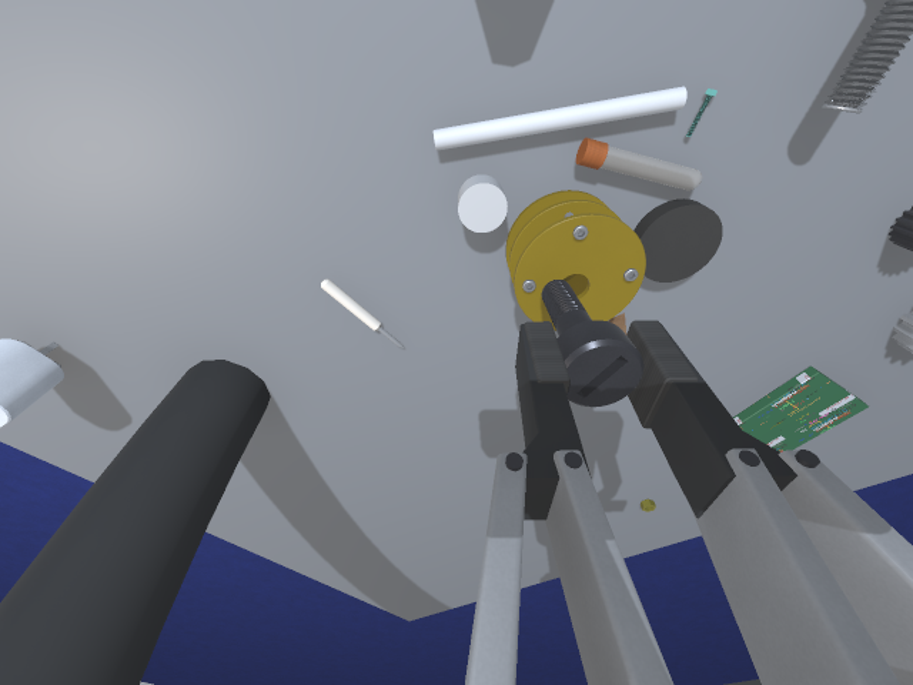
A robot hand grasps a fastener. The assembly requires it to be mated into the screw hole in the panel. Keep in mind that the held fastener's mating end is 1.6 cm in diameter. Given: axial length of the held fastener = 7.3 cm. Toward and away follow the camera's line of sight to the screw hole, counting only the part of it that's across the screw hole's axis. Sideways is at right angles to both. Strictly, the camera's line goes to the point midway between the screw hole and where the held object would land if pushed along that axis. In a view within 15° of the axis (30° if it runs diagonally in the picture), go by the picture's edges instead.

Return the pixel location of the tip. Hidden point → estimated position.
(556, 292)
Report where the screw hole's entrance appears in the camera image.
(574, 287)
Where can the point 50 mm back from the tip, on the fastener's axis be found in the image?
(583, 343)
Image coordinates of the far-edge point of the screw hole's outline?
(579, 298)
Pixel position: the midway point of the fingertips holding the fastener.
(584, 346)
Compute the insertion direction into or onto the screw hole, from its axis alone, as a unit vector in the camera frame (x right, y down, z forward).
[0.00, -0.59, 0.81]
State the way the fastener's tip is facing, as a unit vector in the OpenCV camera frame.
[0.01, -0.51, 0.86]
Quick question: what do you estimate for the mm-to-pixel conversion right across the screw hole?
2.0
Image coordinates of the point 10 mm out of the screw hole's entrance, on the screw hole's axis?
(579, 296)
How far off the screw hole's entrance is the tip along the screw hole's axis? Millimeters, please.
6.6 mm
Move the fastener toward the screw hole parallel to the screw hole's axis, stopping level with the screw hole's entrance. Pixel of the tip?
(553, 286)
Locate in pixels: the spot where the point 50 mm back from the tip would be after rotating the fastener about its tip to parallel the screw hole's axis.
(582, 351)
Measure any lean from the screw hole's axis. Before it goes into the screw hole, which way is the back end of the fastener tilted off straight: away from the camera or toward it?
The back end is tilted 5° toward the camera.
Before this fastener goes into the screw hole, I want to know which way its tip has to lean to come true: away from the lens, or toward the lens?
Toward the lens
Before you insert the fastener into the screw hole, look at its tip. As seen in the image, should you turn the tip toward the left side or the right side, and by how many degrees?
The right side, 2 degrees
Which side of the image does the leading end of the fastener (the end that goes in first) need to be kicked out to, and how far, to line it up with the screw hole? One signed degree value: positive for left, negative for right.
-2°
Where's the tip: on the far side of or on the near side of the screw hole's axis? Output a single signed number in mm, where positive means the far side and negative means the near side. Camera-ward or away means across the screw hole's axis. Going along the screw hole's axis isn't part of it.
-6.2
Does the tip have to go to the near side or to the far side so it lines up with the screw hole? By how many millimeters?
far side, 6.2 mm
